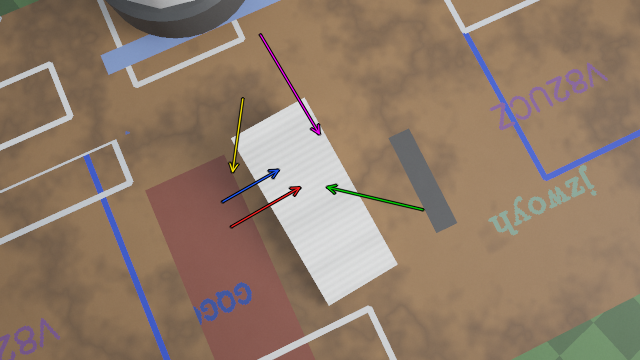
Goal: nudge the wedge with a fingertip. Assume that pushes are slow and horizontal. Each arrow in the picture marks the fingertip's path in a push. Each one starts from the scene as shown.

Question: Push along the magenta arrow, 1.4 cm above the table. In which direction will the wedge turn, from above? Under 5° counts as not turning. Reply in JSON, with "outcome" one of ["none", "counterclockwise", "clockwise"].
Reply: {"outcome": "clockwise"}

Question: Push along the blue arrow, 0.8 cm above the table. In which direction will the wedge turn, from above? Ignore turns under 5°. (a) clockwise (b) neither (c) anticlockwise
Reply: a

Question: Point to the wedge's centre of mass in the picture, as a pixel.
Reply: (305, 183)
